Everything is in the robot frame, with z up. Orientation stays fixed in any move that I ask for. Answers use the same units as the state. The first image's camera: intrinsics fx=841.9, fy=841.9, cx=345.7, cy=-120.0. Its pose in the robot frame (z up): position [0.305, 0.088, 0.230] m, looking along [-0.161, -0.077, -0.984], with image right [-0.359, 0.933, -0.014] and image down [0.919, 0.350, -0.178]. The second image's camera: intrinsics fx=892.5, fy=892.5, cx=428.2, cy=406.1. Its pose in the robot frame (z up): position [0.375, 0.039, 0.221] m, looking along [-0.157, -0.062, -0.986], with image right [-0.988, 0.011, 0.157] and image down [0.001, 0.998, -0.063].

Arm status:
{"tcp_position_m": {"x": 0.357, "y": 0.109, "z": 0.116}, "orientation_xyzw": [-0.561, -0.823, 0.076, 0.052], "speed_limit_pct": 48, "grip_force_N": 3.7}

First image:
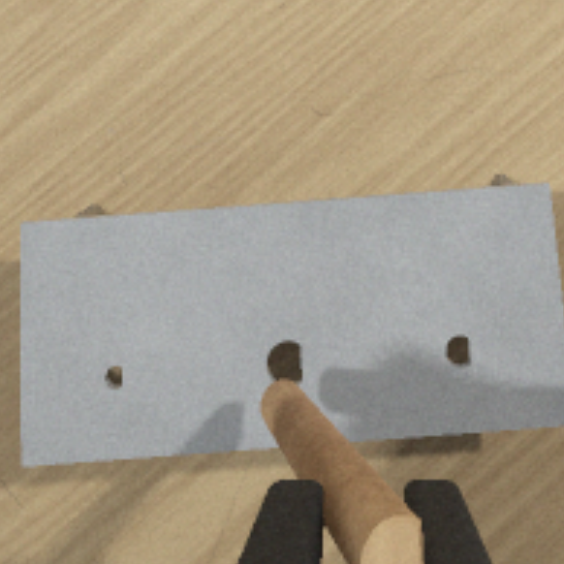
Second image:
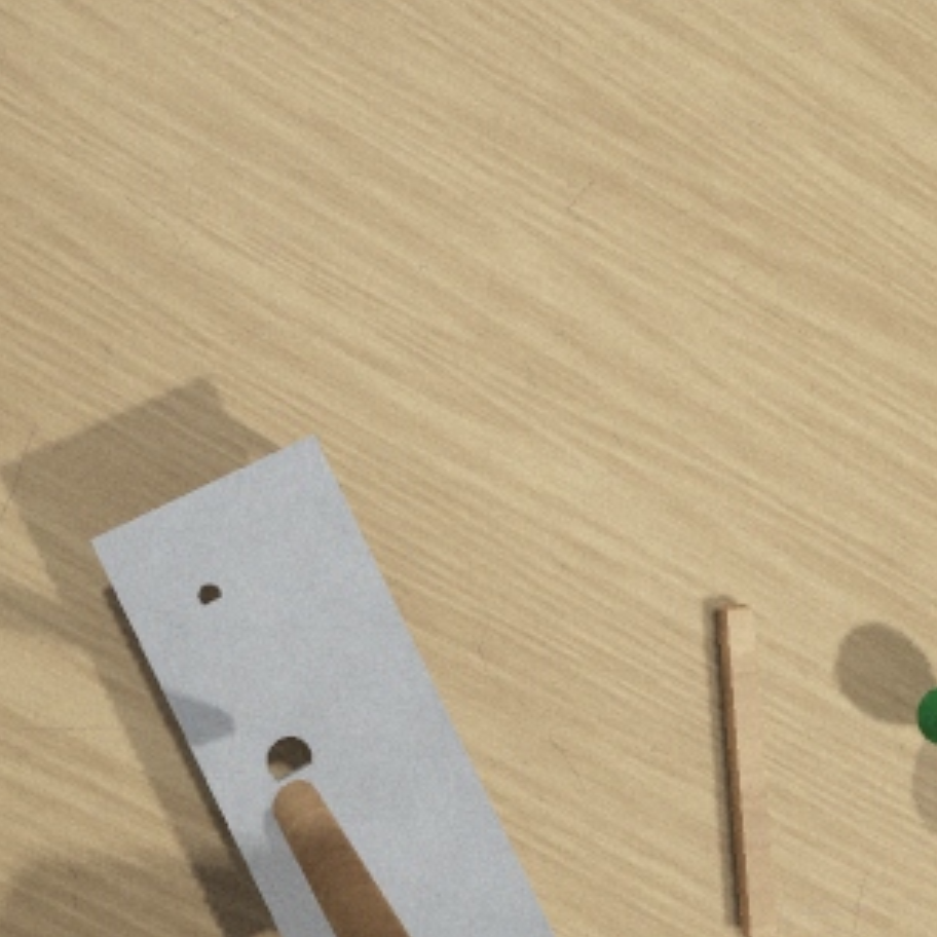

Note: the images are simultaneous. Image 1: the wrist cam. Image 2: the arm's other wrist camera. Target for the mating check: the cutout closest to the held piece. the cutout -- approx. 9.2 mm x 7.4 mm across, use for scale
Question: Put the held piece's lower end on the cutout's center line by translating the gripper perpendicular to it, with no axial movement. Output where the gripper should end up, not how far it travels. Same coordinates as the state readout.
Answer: {"x": 0.358, "y": 0.109, "z": 0.116}
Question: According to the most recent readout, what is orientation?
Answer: [-0.561, -0.823, 0.076, 0.052]
